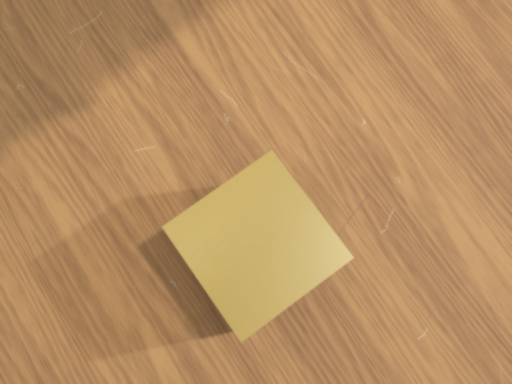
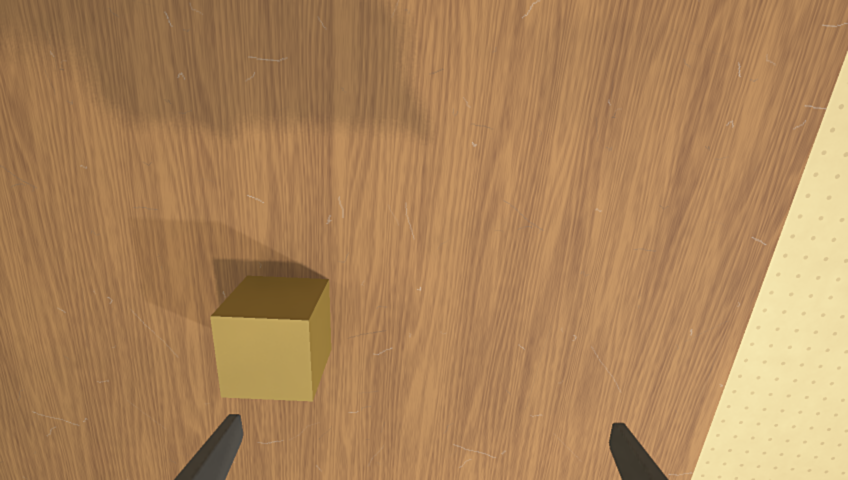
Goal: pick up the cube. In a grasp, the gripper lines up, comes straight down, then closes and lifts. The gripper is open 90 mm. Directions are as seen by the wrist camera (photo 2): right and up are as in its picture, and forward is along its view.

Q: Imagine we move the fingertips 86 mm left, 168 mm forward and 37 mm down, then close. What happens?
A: It's held firmly, and lifts cleanly.

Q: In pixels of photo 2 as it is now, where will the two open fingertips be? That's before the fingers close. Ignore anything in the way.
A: (208, 375) and (356, 379)

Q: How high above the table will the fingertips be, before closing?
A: 29 mm
